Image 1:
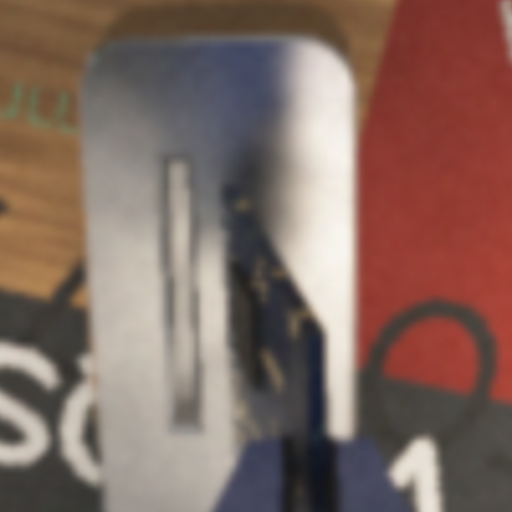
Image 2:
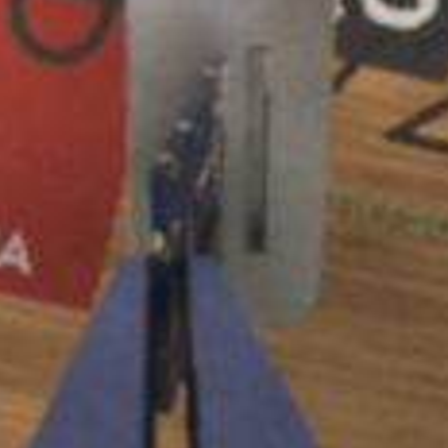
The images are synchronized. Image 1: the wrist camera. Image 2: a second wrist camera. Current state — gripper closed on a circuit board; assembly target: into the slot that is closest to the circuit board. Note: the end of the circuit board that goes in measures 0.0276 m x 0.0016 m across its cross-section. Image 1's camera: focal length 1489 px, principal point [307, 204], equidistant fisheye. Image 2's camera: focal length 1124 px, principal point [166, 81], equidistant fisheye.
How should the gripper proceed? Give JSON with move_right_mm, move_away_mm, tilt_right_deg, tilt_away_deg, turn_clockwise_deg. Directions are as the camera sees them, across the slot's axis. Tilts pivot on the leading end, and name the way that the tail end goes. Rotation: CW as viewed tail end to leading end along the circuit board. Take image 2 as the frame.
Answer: {"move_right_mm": 5.1, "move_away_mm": 1.9, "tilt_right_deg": 12, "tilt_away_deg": 2, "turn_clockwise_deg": 1}
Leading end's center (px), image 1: [233, 320]
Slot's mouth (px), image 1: [179, 300]
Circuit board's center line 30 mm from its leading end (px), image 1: [300, 462]
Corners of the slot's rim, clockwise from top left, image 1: [162, 163], [186, 163], [196, 428], [174, 428]
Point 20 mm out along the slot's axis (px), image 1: [163, 388]
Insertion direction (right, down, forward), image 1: [-0.01, -0.32, 0.95]
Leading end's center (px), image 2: [220, 157]
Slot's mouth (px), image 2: [259, 154]
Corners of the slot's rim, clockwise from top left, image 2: [253, 51], [271, 51], [265, 250], [248, 251]
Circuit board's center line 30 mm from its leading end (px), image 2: [174, 269]
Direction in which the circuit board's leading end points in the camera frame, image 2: [0.20, -0.32, 0.92]
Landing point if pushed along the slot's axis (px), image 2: [219, 148]
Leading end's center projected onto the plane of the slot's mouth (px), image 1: [234, 308]
